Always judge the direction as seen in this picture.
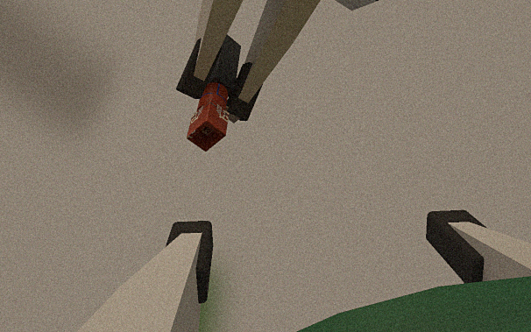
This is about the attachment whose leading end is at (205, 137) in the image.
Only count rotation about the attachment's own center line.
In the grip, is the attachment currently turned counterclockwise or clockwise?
Clockwise
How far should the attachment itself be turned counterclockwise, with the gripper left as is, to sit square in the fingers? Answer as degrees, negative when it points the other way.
11
